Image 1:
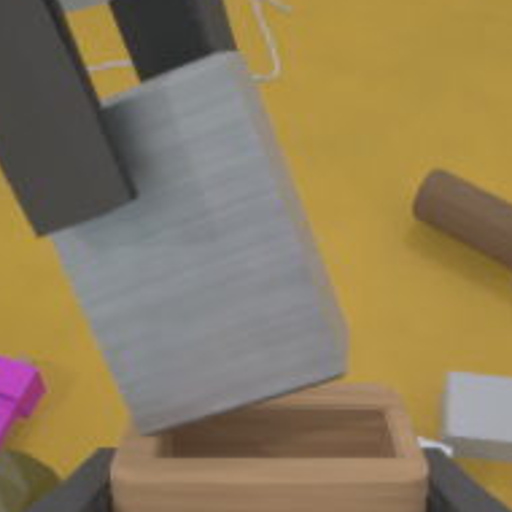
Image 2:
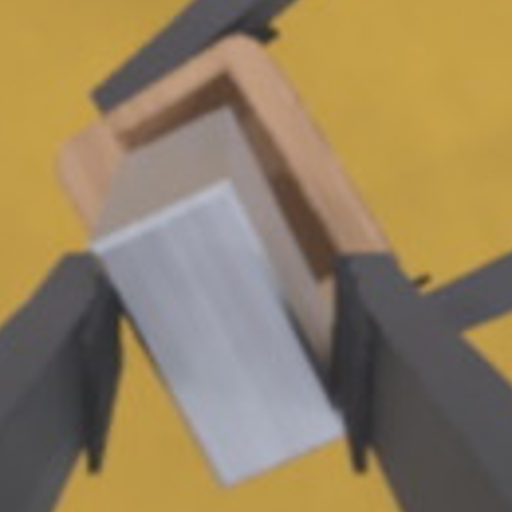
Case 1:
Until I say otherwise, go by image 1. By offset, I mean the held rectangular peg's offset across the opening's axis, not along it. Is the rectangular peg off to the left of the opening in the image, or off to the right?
It's off to the left.
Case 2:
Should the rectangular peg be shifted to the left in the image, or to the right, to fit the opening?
It should be shifted to the right.
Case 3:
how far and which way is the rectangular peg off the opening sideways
4.7 mm left
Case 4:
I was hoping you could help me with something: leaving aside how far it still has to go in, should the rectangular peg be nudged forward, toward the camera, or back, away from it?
forward
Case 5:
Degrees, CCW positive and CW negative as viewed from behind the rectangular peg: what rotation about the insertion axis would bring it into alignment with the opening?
7°
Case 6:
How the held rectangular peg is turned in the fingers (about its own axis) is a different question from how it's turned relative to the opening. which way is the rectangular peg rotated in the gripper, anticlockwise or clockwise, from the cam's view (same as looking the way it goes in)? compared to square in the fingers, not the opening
anticlockwise
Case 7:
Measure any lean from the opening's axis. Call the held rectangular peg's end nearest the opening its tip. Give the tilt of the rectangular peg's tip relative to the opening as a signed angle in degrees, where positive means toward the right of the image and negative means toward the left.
+21°
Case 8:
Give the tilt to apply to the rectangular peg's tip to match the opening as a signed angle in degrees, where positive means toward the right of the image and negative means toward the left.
-21°
